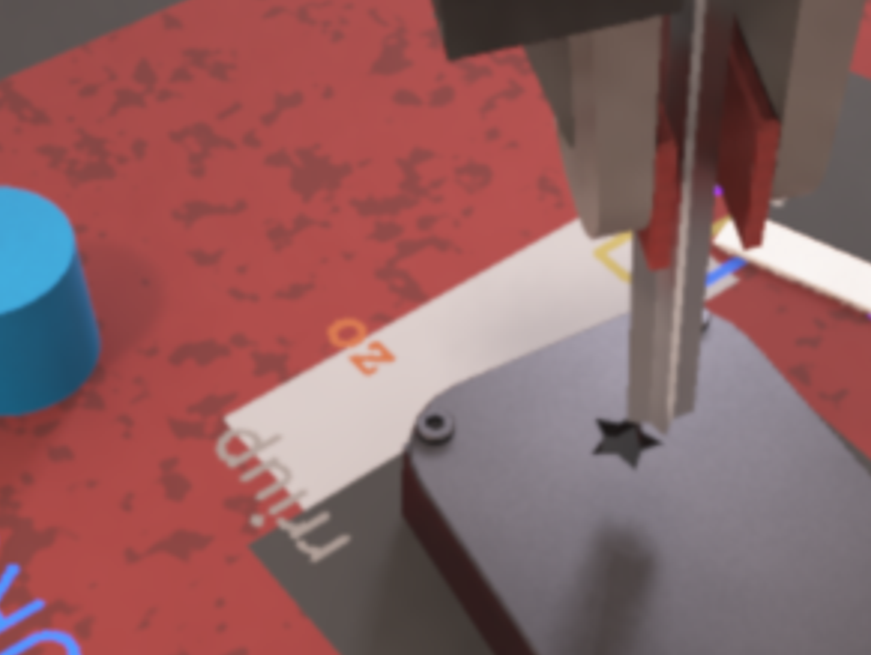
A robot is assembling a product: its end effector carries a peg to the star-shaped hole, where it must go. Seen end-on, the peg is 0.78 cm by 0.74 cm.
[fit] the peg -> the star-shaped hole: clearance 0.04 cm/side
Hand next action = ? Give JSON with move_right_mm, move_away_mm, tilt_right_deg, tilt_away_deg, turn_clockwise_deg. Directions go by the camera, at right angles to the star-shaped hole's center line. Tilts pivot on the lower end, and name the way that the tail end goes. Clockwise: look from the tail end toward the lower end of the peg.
{"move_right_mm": -3.0, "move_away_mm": 2.5, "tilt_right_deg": 6, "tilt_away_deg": 6, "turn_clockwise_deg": -5}
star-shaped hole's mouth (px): (624, 439)
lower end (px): (658, 407)
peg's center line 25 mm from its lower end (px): (666, 265)
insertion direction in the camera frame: [-0.03, 0.54, 0.84]
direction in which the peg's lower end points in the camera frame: [0.10, 0.46, 0.88]
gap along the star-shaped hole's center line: 10 mm
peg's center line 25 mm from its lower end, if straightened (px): (697, 249)
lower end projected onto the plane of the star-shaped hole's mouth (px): (645, 460)
